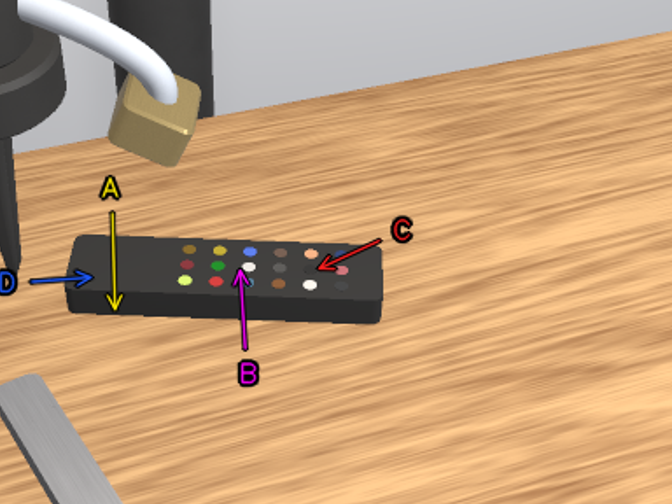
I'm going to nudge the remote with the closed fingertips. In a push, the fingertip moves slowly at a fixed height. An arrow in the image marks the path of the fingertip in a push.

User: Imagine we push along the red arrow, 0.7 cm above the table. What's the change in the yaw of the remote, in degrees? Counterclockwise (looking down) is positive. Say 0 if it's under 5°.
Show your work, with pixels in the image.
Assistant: The push goes from (379, 240) to (319, 268).
In the image, it goes mostly left.
The center of mass is at (226, 278).
The push's line passes below the center of mass.
Pushing left, below the center of mass, turns it clockwise.
Answer: -10
